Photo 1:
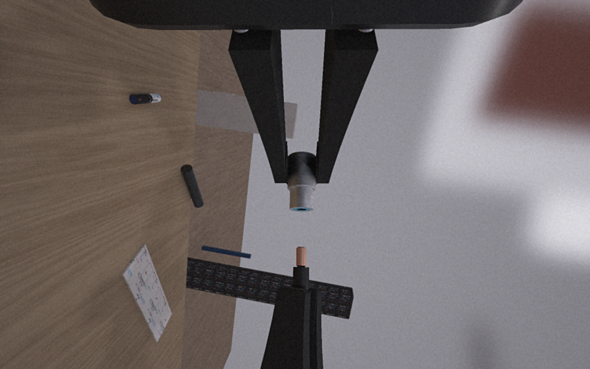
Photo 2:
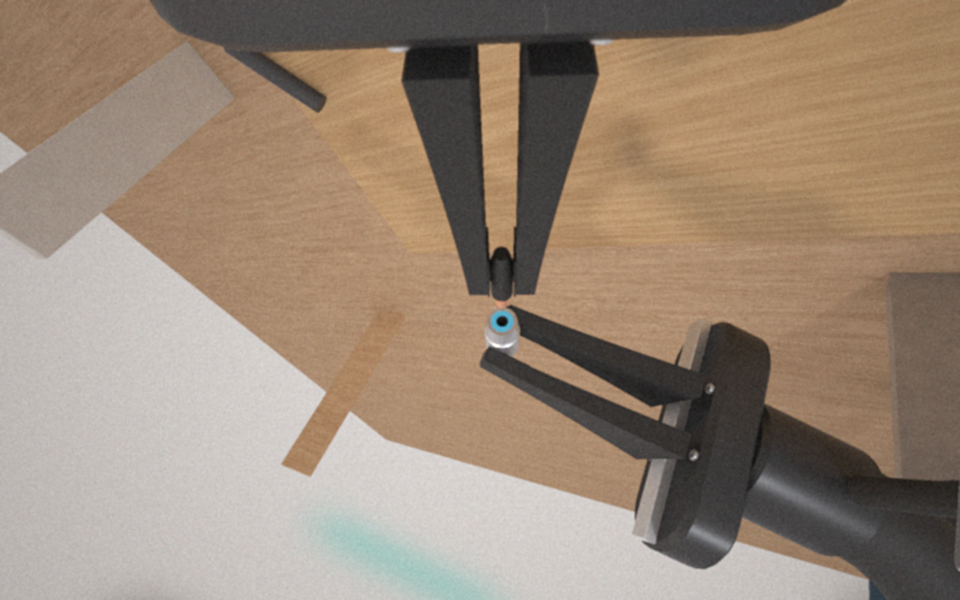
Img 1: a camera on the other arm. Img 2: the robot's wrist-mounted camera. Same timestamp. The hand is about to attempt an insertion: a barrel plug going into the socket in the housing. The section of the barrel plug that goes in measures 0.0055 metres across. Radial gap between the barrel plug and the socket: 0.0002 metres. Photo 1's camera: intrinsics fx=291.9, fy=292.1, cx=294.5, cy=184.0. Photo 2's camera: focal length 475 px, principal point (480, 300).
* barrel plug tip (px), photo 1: (301, 246)
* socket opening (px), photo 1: (301, 209)
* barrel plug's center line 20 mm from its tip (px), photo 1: (300, 284)
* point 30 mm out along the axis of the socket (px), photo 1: (301, 262)
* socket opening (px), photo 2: (502, 321)
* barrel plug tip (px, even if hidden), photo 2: (501, 302)
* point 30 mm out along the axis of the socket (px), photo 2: (501, 294)
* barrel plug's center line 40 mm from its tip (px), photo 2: (501, 256)
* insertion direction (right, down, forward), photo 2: [0.05, 0.41, 0.91]
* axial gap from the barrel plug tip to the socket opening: 2.1 cm
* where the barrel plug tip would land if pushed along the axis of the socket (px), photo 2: (502, 321)
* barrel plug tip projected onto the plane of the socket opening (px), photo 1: (301, 209)
